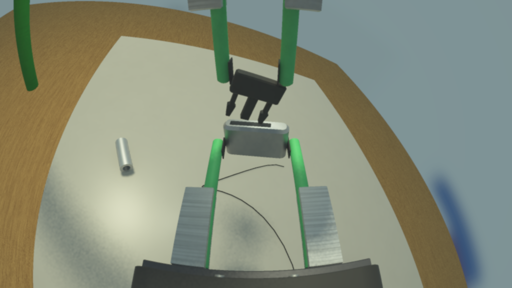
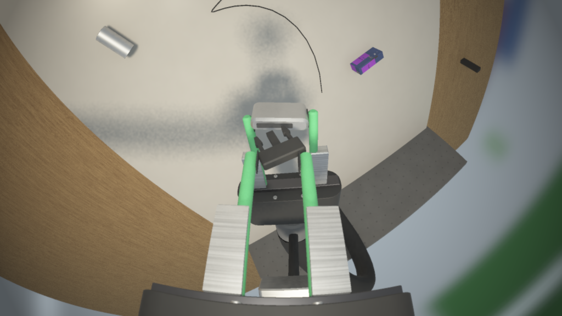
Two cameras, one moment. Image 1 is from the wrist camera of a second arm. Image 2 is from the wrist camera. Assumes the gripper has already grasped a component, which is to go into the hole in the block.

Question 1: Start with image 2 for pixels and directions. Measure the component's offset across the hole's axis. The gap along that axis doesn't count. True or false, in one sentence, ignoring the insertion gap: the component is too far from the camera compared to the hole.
True, it is too far from the camera.
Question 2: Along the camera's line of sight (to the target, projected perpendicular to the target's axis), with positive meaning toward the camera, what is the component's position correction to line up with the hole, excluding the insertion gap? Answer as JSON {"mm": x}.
{"mm": 2.9}
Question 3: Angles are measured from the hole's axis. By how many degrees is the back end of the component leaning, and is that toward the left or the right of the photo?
22°, toward the right.
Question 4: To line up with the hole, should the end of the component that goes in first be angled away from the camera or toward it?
toward
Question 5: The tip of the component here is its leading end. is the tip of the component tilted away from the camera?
yes
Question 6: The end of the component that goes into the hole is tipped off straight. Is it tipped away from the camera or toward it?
away
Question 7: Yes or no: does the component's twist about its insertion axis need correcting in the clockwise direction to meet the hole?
Yes
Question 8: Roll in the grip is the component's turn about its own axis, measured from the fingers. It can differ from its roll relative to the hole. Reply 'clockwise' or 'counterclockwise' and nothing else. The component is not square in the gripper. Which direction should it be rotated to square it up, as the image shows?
clockwise
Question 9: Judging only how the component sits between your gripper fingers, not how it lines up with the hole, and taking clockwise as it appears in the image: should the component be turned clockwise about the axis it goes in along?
Yes
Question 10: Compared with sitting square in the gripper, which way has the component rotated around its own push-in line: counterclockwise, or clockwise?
It has rotated counterclockwise, by 13 degrees.
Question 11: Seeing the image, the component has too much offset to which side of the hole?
The left
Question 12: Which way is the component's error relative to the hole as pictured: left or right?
Left
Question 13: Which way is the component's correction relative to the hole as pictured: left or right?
Right
